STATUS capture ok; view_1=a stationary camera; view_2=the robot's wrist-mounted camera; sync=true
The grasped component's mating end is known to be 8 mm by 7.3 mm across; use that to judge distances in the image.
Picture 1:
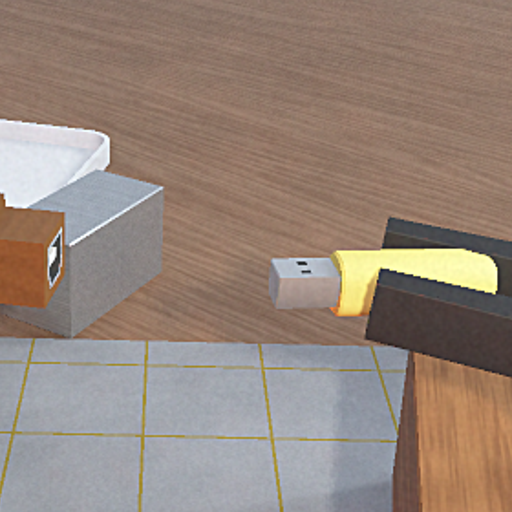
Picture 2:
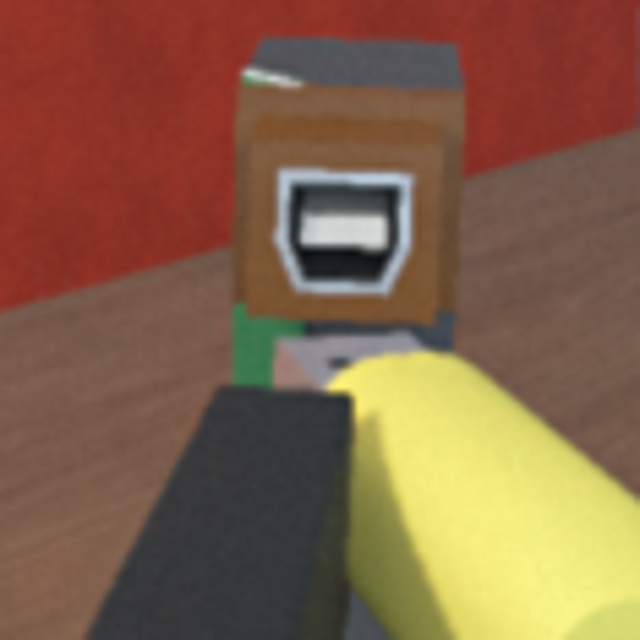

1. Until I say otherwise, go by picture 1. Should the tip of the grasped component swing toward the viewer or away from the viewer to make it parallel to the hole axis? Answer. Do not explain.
away
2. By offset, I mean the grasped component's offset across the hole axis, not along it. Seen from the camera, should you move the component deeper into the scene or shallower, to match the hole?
Shallower
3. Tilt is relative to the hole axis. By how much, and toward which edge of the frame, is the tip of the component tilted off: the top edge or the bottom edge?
7° toward the bottom edge
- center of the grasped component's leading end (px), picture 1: [273, 285]
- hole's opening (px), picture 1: [54, 259]
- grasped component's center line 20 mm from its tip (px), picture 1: [373, 282]
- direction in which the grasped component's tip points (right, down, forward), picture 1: [-0.99, 0.01, -0.14]
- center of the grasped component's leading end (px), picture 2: [339, 396]
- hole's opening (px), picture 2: [343, 232]
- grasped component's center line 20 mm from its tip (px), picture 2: [450, 510]
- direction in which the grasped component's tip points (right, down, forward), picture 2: [-0.27, -0.15, 0.95]
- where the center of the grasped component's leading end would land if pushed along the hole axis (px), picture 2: [354, 243]
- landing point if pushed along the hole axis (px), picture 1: [56, 261]
